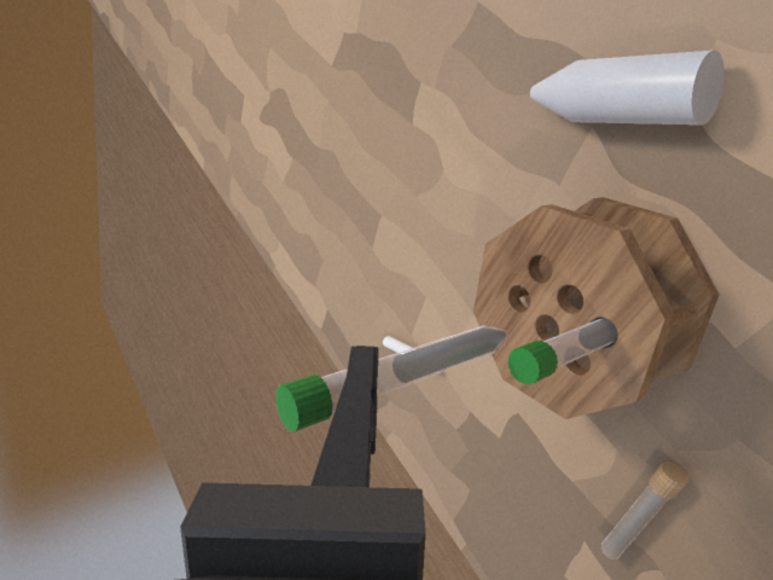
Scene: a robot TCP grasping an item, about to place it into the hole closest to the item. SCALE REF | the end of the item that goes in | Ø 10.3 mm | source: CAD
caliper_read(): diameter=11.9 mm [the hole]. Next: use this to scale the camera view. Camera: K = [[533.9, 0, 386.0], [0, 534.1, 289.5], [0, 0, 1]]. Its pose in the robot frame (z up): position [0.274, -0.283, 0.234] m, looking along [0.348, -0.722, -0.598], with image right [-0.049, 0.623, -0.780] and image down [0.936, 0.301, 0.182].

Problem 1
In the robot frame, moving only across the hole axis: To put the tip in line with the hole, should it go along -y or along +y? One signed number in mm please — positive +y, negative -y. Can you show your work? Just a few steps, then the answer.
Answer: Move toward the bottom of the picture ≈ -4.2 mm, along [0.81, 0.58, 0.00]
Move to the far side ≈ -2.6 mm, along [0.58, -0.81, 0.00]
y: -4.2 × 0.58 + -2.6 × -0.81 = -0.3 mm
So: -0.3
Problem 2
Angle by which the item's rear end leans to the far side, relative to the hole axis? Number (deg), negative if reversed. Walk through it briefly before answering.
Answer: If it were straight, the item would be seen about 43° from end-on
It's seen about 43° from end-on
Its rear end leans 43 - 43 = 0°
So: 0
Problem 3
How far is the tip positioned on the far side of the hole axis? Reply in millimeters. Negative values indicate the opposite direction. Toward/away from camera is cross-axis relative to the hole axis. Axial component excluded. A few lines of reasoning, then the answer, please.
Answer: Tip at [505, 333], hole at [569, 299]
Gap along the axis ≈ 39.7 mm
Pushed straight in, it lands at [568, 311]
Its miss has a component of 5.4 px to the far side
Scale that way ≈ 2.1 px/mm
Offset = 5.4 / 2.1 = 2.6 mm
So: 2.6
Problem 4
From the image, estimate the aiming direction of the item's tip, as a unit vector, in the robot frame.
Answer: [0.00, 0.01, -1.00]
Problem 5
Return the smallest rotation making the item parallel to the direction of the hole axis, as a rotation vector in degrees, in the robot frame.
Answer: [-1, 0, 0]
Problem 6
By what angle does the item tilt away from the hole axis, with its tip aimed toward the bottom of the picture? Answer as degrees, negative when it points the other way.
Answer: 0
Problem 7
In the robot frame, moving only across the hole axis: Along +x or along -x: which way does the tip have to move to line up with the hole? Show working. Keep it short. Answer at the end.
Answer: Move toward the bottom of the picture ≈ -4.2 mm, along [0.81, 0.58, 0.00]
Move to the far side ≈ -2.6 mm, along [0.58, -0.81, 0.00]
x: -4.2 × 0.81 + -2.6 × 0.58 = -4.9 mm
So: -x
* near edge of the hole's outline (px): [581, 295]
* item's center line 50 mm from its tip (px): [398, 370]
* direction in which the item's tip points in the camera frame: [0.79, -0.18, 0.59]
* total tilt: 1 deg
